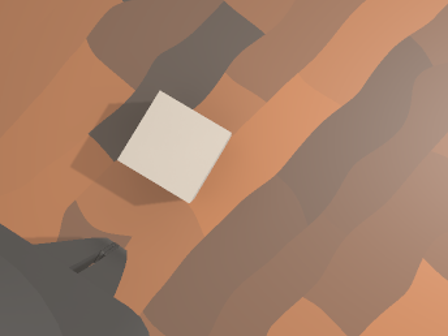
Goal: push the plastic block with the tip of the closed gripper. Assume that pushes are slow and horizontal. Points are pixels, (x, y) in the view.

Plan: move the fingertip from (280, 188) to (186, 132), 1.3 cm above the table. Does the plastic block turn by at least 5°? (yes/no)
yes
